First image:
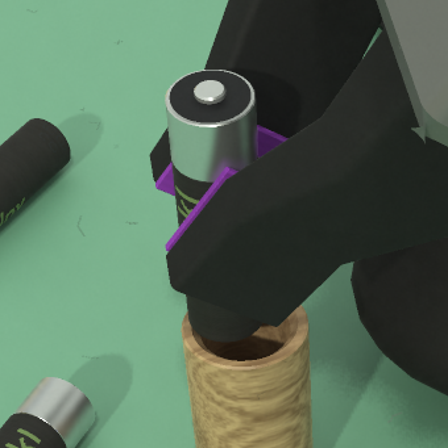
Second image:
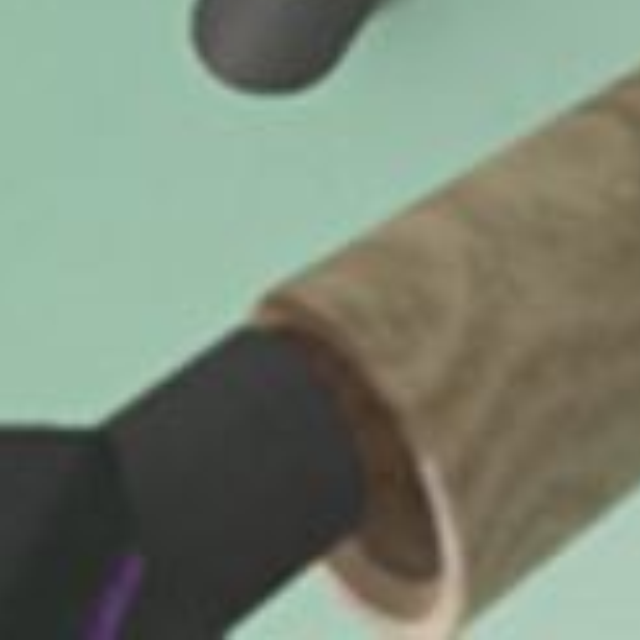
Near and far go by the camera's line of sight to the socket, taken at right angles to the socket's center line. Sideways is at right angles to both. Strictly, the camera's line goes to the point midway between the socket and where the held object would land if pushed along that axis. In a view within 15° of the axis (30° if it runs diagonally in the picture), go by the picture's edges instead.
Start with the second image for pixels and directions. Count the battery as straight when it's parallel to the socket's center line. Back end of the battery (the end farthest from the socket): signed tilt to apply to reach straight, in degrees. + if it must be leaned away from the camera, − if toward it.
-3°

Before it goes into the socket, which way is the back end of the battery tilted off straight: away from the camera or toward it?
The back end is tilted 3° away from the camera.

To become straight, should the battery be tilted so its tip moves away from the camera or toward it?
It should be tilted so its tip moves away from the camera.

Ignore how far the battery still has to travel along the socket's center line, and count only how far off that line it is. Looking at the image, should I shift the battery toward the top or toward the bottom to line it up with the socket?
Shift it toward the bottom of the image.

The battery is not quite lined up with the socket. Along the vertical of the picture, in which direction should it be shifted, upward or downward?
Downward

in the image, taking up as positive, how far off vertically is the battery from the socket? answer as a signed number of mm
+4 mm

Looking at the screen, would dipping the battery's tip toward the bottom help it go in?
Yes
